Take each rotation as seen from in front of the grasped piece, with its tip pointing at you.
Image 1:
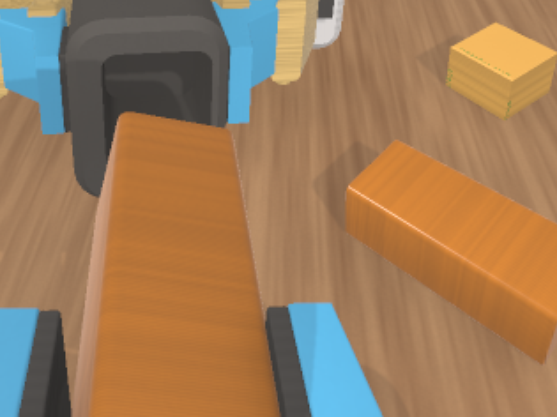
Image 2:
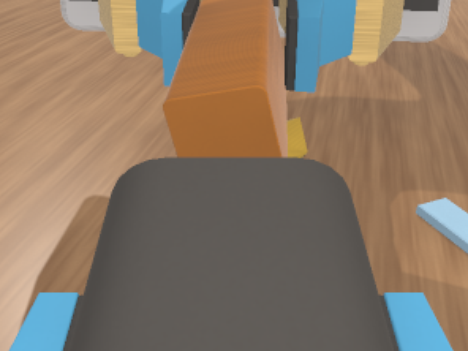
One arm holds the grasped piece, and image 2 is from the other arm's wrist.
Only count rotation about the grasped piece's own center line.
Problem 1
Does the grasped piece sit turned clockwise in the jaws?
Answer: no
